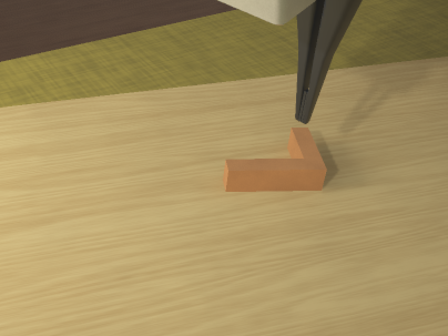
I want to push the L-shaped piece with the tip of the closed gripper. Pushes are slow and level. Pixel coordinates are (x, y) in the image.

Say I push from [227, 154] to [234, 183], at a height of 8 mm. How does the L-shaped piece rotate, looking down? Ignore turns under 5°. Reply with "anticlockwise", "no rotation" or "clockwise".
anticlockwise
